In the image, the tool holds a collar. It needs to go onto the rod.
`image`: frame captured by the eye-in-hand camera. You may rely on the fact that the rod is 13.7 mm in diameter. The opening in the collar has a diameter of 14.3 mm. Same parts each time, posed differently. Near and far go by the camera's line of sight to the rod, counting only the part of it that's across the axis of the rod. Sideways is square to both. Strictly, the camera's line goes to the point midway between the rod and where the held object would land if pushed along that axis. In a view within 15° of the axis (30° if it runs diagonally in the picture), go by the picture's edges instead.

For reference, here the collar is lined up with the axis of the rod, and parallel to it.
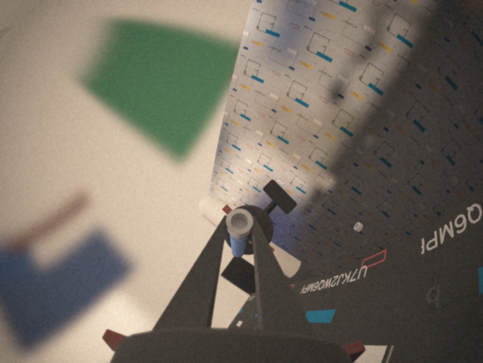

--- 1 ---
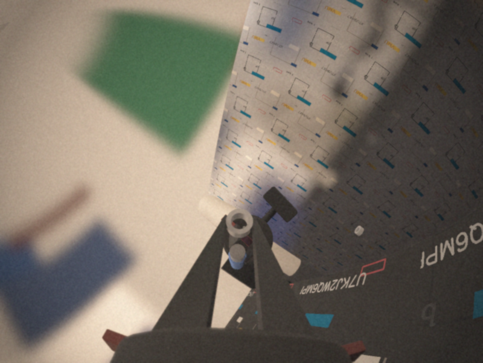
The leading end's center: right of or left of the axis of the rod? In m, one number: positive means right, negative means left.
0.002

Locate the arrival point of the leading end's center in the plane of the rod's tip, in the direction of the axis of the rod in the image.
(239, 226)

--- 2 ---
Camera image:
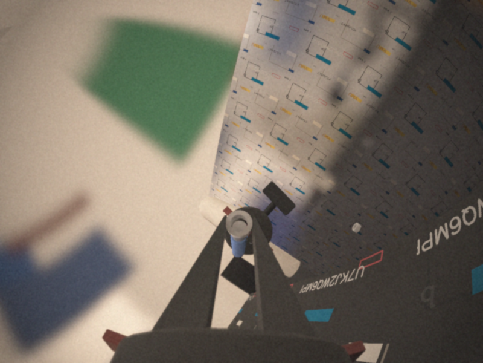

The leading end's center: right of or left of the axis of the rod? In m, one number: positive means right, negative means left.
0.000

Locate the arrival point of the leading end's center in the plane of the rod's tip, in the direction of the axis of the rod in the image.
(239, 229)

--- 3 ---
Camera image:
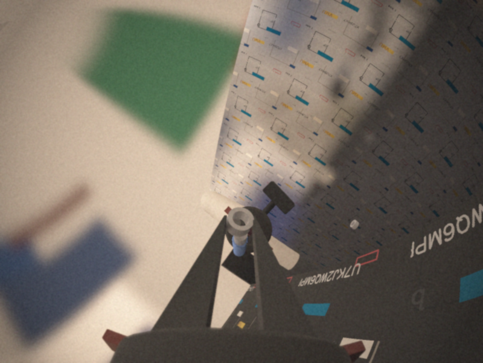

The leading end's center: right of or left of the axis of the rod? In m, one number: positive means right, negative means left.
-0.003

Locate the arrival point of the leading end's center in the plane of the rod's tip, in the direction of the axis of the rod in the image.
(237, 232)

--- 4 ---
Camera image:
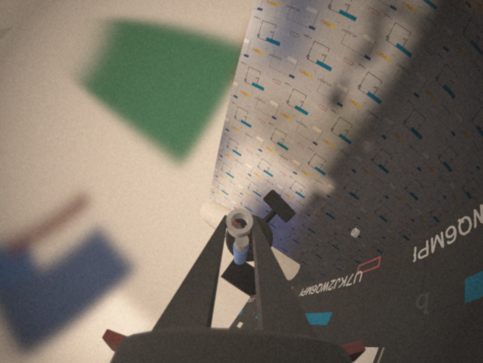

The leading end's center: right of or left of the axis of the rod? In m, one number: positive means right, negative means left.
-0.003

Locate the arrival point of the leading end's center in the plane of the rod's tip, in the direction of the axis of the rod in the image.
(238, 233)

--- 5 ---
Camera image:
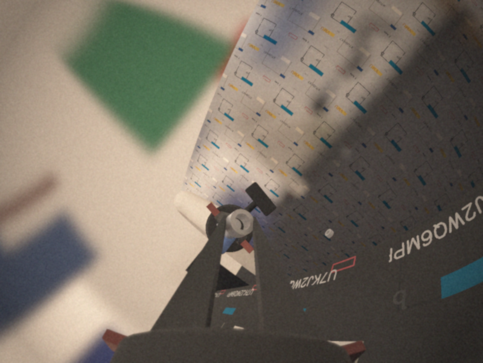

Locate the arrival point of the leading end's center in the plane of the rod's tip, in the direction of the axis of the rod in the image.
(234, 229)

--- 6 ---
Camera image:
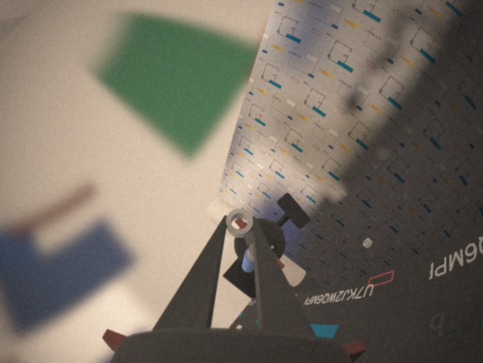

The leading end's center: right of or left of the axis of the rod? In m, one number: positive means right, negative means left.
-0.019

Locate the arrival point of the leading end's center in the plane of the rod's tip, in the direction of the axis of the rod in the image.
(239, 225)

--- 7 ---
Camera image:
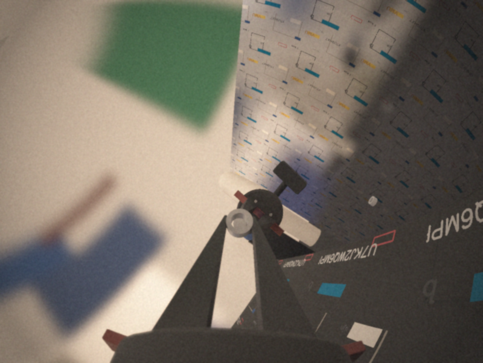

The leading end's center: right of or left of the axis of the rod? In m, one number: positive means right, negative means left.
0.002

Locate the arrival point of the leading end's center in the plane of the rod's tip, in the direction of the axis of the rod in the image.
(242, 228)
